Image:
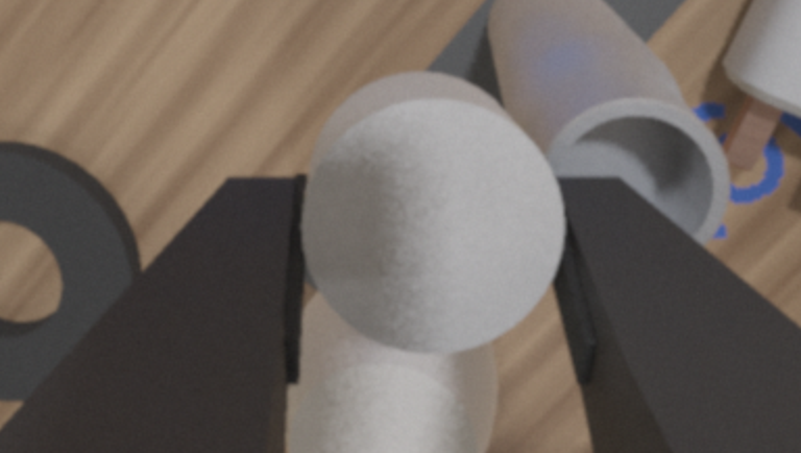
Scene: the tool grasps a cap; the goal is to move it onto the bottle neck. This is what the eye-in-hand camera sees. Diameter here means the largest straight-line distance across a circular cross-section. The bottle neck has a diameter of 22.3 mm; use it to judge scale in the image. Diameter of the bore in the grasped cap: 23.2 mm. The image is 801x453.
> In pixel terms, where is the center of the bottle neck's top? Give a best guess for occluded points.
(633, 190)

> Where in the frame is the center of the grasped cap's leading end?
(418, 180)

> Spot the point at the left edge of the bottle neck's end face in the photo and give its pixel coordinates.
(543, 208)

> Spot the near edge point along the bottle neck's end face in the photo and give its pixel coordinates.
(615, 105)

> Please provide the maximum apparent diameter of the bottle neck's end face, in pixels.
186 px

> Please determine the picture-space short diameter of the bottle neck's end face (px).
171 px

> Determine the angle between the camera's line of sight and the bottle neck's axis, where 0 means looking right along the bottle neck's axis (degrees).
22°

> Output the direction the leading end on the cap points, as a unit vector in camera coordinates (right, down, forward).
[0.00, -0.12, 0.99]

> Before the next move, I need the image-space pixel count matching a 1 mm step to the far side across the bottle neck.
8.0

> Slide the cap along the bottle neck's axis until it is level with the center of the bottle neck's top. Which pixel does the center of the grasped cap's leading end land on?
(419, 175)

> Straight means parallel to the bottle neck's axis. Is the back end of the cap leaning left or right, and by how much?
Right, 7°

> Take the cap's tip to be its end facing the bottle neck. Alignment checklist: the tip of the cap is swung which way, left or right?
left

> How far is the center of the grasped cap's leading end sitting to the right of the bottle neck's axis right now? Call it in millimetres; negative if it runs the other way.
-24

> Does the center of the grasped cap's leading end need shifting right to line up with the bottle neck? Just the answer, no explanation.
yes

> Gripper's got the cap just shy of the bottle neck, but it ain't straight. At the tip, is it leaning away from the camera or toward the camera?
Away

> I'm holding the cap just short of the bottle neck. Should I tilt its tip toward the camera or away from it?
Toward the camera.

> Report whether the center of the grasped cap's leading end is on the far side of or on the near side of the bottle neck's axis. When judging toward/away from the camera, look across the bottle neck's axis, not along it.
near side

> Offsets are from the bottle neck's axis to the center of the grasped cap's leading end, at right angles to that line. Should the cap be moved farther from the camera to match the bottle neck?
Yes
